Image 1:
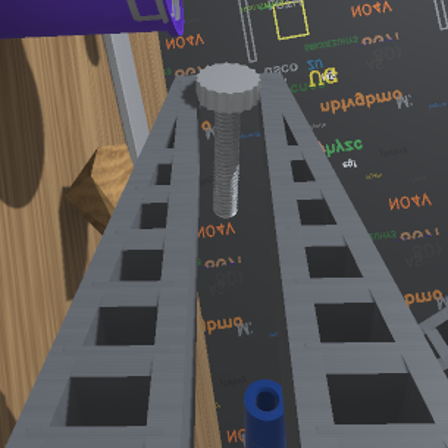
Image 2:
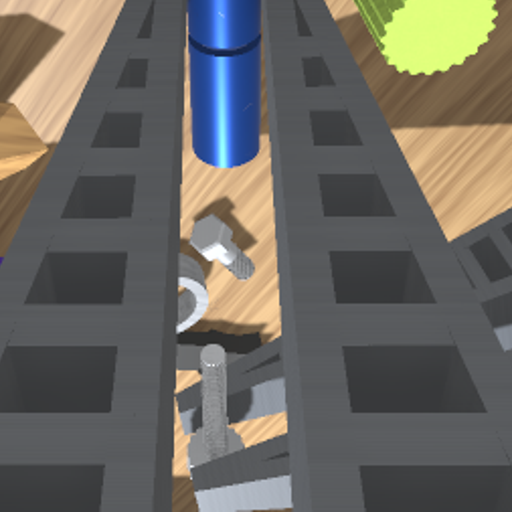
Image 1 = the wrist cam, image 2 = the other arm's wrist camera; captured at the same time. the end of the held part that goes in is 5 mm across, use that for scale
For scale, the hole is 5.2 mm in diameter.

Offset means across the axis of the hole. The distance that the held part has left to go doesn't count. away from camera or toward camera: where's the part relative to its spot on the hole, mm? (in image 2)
away from camera, 7.9 mm
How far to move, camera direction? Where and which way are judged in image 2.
7.9 mm toward the camera.
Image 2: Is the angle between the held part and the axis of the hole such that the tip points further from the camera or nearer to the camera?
further
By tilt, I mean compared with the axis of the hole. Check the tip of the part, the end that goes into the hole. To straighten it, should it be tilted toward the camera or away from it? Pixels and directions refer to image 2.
Toward the camera
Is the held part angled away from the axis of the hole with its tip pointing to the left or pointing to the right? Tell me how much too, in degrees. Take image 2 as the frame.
0 deg
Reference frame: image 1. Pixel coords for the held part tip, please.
(225, 210)
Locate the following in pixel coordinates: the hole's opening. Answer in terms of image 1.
(265, 399)
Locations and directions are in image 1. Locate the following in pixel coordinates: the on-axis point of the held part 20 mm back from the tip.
(227, 128)
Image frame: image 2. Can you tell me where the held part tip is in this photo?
(213, 353)
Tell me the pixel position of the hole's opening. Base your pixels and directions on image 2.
(226, 144)
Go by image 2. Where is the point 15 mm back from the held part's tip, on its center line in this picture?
(214, 408)
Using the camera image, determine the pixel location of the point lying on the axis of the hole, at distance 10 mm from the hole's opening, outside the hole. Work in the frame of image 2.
(227, 193)
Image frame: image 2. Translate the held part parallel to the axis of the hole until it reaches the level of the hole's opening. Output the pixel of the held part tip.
(206, 112)
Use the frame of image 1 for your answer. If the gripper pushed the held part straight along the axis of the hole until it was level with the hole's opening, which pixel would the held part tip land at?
(231, 394)
